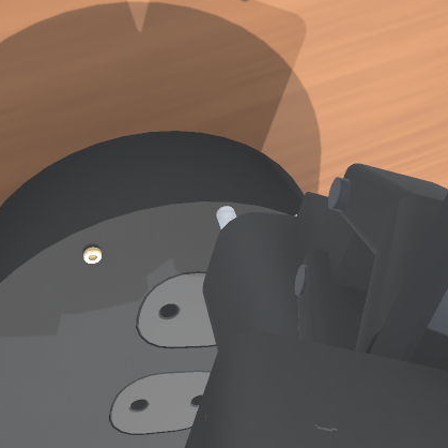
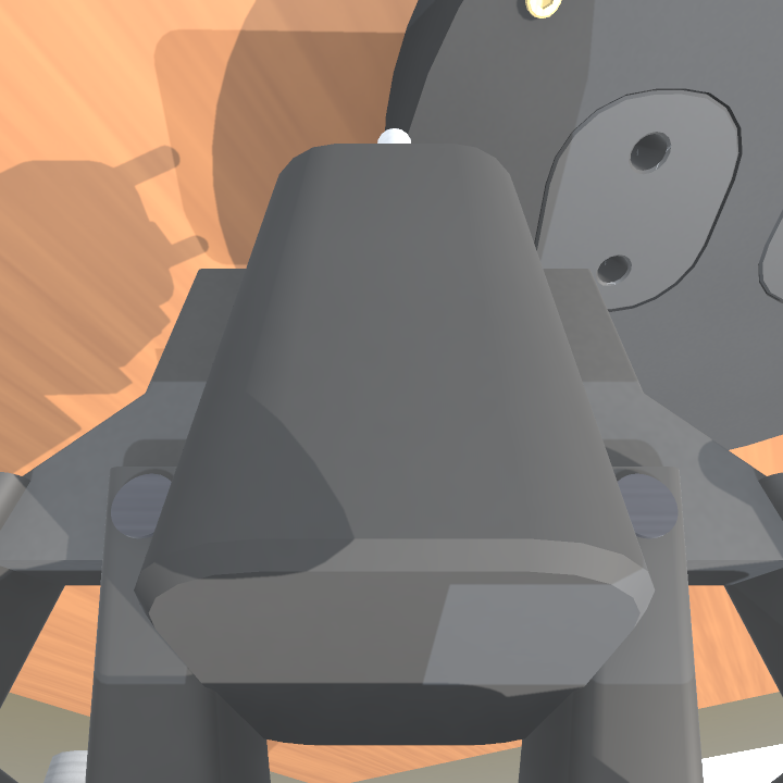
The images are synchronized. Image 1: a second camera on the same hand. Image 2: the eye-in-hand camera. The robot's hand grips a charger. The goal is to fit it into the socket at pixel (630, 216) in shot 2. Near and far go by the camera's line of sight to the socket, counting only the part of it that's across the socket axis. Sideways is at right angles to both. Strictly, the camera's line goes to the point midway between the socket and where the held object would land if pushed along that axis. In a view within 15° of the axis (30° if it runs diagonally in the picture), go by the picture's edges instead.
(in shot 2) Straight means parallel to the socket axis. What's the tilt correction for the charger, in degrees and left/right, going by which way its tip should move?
5° left

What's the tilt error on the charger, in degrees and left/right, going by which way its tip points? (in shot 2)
5° right

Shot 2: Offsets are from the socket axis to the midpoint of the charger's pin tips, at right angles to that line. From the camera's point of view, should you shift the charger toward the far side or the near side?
The far side

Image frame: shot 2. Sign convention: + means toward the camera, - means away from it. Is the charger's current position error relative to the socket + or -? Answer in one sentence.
The error is +.

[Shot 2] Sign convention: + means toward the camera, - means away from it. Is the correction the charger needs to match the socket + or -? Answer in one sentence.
The correction is -.

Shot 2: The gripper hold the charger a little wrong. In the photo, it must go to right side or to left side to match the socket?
Right side

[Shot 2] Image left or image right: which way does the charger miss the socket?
Image left

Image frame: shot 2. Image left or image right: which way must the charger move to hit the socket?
Image right
